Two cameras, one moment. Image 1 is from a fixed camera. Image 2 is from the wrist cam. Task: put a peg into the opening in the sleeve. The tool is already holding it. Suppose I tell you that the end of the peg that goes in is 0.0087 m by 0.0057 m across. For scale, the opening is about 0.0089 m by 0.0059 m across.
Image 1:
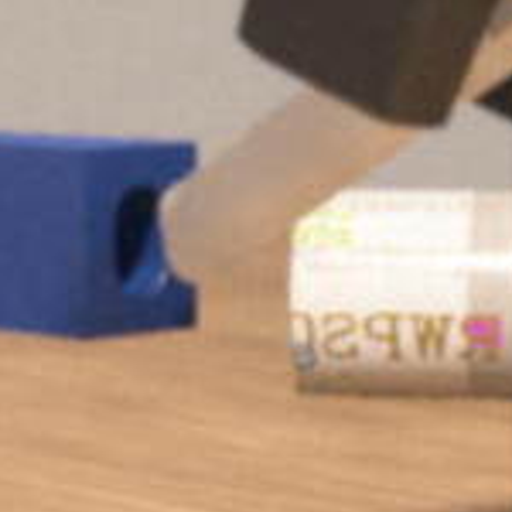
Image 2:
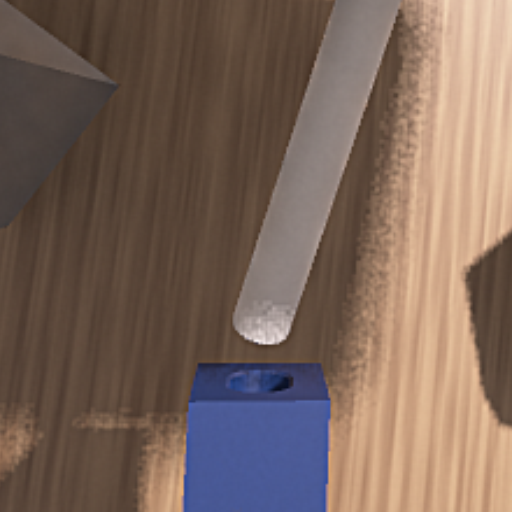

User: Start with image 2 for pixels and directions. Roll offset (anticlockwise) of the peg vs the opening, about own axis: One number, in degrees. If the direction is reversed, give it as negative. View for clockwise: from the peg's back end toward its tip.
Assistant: -9

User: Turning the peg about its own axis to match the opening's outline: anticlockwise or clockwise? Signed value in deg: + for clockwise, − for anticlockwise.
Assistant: -9

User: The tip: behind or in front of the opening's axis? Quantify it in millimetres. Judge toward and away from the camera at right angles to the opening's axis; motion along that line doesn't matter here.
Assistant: in front, 0.7 mm

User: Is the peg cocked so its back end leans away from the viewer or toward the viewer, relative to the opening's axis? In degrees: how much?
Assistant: toward, 25 degrees

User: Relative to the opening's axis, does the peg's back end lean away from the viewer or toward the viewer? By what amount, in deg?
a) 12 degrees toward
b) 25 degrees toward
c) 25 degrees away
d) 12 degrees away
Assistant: b

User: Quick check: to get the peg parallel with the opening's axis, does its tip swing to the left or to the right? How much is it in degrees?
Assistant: right, 14 degrees

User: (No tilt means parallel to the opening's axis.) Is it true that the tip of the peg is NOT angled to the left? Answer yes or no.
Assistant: no
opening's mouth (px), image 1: [142, 240]
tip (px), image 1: [192, 236]
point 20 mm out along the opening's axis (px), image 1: [320, 255]
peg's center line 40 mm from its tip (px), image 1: [450, 43]
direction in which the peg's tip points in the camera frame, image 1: [-0.30, 0.34, 0.89]
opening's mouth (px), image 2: [260, 380]
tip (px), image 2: [263, 319]
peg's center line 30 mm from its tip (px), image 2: [353, 46]
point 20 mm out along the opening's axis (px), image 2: [269, 174]
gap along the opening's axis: 6.0 mm
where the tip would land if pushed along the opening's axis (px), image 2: [260, 382]
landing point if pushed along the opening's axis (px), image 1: [141, 231]

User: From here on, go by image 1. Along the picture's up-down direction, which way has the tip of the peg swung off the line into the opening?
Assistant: Downward

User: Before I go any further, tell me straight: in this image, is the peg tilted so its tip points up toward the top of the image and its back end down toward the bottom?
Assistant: No

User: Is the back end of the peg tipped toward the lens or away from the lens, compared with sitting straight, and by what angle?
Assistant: Toward the lens, 18°

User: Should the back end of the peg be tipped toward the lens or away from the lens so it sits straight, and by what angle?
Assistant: Away from the lens, 18°
